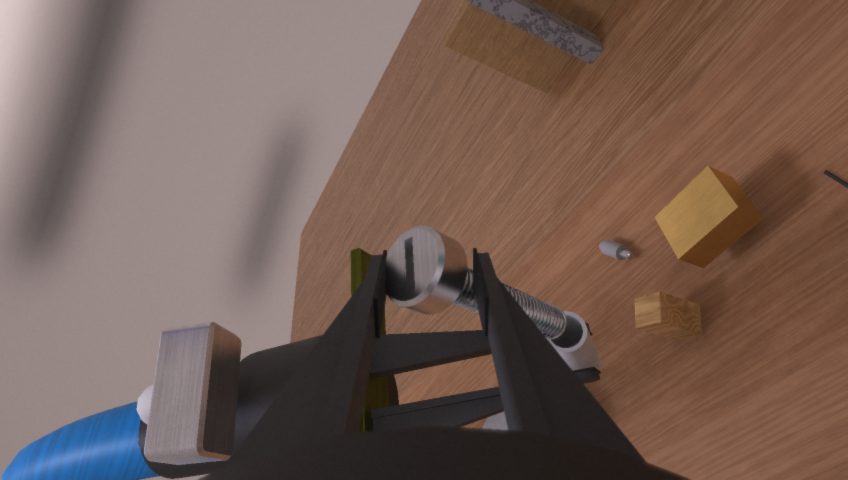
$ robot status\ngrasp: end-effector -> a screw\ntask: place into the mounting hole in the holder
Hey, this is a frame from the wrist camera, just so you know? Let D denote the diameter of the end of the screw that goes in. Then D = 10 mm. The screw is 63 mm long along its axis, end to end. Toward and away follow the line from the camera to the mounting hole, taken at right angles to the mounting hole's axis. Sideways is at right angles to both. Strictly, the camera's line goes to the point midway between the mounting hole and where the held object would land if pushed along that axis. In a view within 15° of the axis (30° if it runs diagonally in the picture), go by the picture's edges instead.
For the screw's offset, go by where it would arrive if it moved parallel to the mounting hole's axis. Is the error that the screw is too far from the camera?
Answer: No
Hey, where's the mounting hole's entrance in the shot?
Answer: [565, 331]
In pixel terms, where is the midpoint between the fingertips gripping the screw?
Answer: [430, 266]
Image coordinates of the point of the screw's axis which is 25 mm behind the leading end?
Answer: [505, 303]
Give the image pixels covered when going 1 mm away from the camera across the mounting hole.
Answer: 3.1
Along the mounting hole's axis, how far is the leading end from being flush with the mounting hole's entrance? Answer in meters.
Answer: 0.016 m
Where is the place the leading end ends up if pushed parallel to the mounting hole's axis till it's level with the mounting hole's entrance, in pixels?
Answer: [560, 336]
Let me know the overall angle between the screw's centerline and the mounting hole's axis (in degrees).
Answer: 20.8
